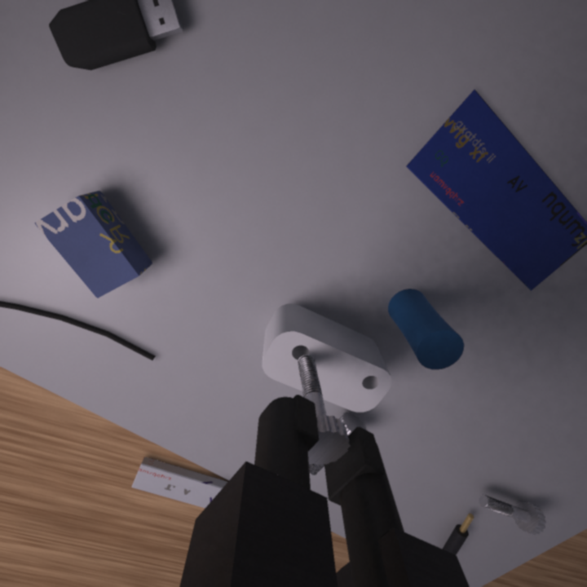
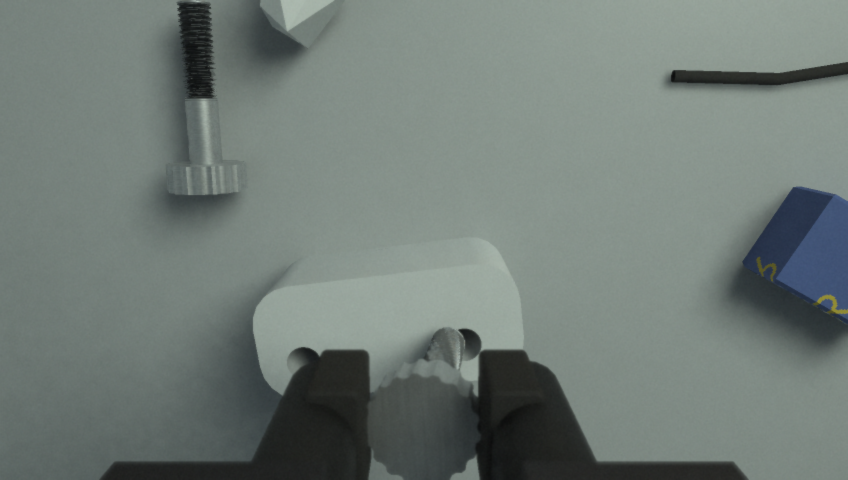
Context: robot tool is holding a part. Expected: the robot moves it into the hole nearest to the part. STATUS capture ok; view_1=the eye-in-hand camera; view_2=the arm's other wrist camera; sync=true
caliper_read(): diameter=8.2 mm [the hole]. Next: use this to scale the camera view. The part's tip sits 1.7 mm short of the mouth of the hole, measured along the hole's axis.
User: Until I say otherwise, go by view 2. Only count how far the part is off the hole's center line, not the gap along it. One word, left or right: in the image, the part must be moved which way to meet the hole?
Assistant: right

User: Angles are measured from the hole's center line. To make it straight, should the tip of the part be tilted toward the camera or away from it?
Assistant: The tip should be tilted 5° toward the camera.

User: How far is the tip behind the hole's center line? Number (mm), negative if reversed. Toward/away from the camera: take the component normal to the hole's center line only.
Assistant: -1.7

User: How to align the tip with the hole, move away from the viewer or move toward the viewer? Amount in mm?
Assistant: 1.7 mm away

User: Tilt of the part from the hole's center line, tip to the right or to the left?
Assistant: right

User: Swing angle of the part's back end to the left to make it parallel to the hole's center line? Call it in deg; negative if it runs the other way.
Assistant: -7

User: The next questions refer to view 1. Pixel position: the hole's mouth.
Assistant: (300, 352)

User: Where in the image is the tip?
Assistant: (306, 360)

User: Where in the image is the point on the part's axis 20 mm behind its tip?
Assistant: (312, 393)

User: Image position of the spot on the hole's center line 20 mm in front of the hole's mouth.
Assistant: (302, 380)

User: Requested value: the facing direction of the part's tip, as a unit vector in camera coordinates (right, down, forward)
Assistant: [-0.09, -0.54, 0.84]

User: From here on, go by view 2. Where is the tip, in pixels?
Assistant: (448, 342)

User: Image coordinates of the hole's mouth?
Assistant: (464, 344)

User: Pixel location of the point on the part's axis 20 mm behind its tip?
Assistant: (438, 374)

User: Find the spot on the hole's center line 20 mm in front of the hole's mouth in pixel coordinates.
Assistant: (470, 382)

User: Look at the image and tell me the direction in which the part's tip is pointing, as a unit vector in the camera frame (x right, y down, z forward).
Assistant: [0.14, -0.15, 0.98]

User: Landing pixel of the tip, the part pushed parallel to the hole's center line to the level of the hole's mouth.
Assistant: (448, 340)

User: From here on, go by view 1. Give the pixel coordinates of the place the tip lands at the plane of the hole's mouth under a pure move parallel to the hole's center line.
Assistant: (305, 358)

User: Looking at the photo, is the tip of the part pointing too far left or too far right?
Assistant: It's pointing too far left.

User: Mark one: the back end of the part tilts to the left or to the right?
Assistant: right

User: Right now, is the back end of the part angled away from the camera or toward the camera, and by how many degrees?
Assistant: Away from the camera, 8 degrees
